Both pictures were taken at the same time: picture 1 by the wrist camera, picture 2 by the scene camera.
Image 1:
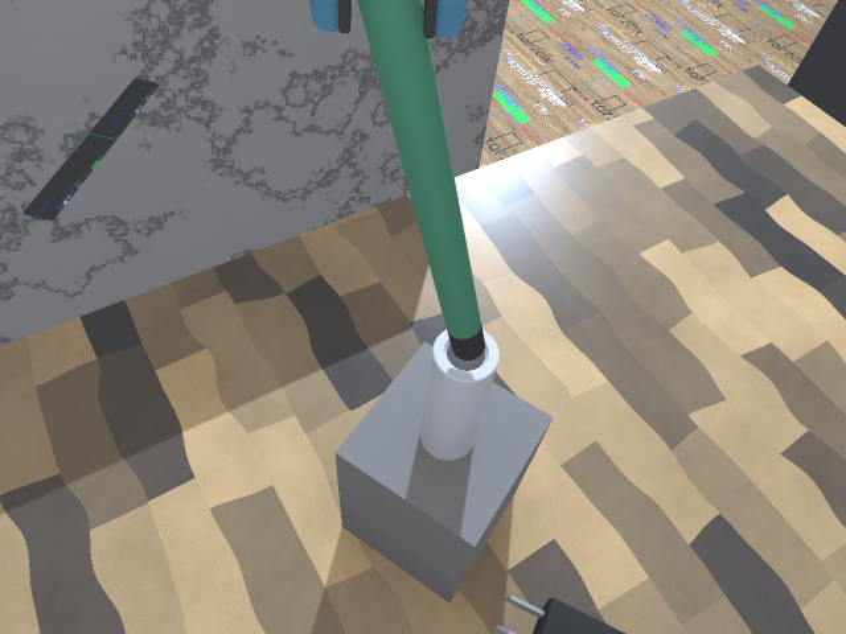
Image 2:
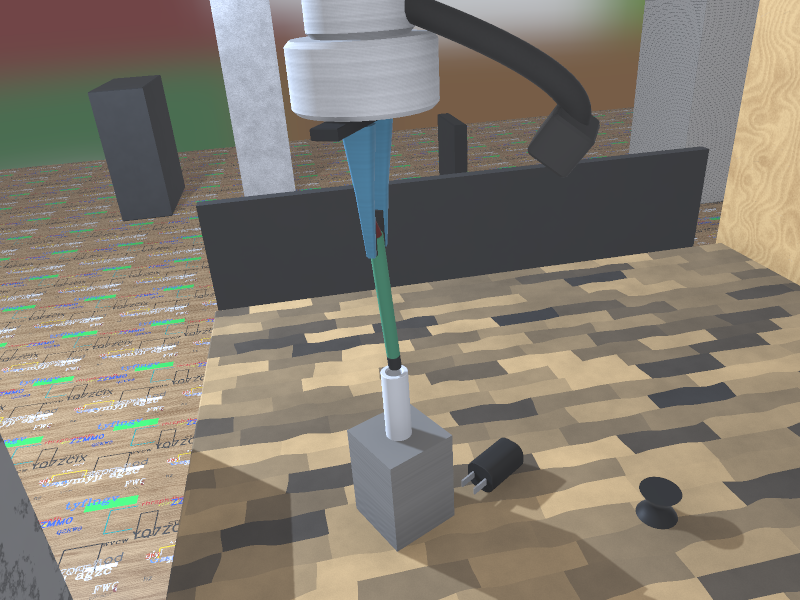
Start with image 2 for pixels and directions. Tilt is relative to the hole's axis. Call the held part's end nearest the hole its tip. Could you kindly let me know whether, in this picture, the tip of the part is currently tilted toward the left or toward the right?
The tip is tilted toward the right.

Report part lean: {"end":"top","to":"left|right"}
{"end":"top","to":"left"}

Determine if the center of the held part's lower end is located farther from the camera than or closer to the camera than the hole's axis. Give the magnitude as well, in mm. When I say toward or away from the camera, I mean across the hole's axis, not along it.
closer, 0.1 mm

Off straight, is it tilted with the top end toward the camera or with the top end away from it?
Top toward

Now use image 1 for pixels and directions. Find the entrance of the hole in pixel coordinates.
(466, 352)

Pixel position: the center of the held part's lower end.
(468, 347)

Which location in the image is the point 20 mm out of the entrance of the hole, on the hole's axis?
(475, 312)

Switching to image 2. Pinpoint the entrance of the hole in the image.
(394, 371)

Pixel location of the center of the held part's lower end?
(395, 366)

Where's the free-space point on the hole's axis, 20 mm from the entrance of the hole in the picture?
(392, 347)

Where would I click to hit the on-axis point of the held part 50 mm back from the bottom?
(387, 314)

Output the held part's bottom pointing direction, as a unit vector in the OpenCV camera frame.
[0.10, 0.76, 0.65]

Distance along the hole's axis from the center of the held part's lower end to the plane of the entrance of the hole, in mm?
3.9 mm

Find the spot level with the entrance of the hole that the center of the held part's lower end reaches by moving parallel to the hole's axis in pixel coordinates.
(395, 371)

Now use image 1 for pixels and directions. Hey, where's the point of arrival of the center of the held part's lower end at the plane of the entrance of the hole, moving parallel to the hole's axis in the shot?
(467, 354)

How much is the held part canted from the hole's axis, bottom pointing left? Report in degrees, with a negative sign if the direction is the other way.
-13

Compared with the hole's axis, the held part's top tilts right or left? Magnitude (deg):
left, 13°

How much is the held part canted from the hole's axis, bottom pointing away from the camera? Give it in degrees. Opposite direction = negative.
6

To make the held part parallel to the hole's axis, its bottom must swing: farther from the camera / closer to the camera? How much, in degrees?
closer, 6°

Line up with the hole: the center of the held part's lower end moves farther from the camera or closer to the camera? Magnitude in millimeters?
farther, 0.8 mm

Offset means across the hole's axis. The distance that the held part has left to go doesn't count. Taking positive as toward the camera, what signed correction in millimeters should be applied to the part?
-0.8 mm
